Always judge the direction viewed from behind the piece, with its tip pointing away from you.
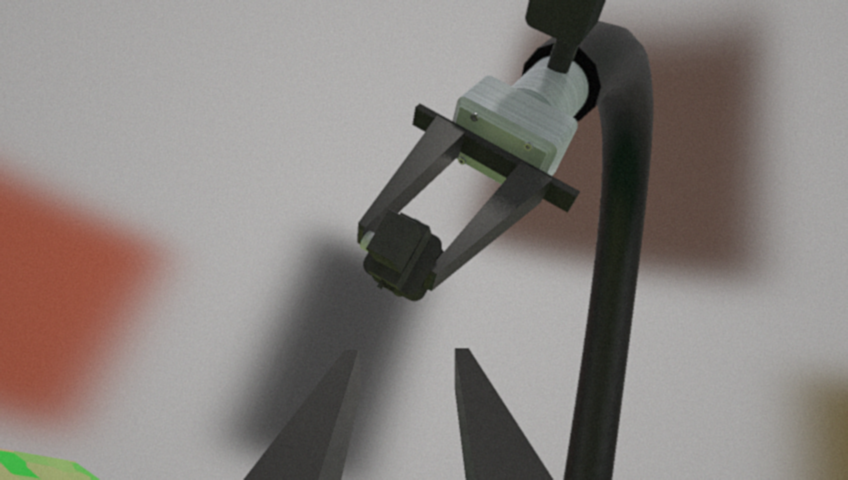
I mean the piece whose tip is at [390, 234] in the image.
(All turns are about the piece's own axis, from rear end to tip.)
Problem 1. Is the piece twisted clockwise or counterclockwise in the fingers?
Clockwise
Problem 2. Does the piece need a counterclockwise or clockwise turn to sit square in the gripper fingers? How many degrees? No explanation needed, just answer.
Counterclockwise, 6°
